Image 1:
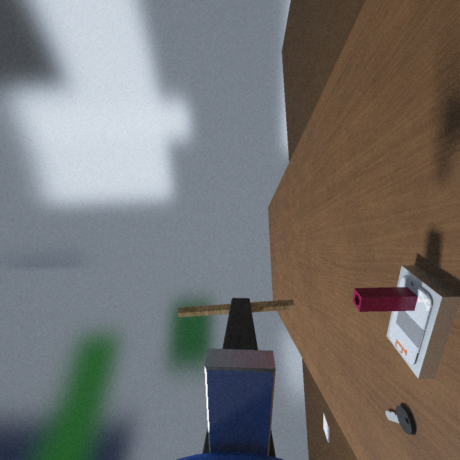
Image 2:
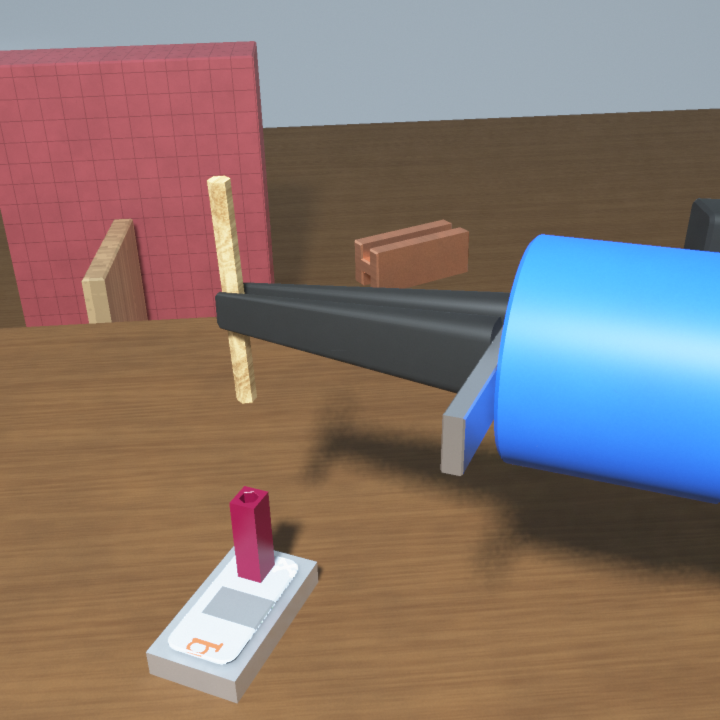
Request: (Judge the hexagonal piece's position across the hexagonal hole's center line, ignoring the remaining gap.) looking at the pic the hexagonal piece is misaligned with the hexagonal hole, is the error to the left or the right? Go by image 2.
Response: to the right
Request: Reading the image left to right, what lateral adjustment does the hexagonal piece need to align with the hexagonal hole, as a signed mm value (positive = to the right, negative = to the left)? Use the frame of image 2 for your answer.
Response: -3.0 mm
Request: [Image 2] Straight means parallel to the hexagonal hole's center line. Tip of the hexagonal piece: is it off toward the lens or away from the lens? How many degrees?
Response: Away from the lens, 3°
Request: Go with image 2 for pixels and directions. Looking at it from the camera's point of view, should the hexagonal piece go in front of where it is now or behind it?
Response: behind
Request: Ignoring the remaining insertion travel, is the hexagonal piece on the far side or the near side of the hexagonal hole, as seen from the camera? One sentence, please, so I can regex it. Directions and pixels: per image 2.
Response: It is on the near side.
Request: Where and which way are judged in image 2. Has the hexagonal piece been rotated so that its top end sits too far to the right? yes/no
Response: no
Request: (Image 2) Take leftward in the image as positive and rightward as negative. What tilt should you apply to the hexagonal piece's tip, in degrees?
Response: 2°
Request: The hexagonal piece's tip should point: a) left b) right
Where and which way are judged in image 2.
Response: a
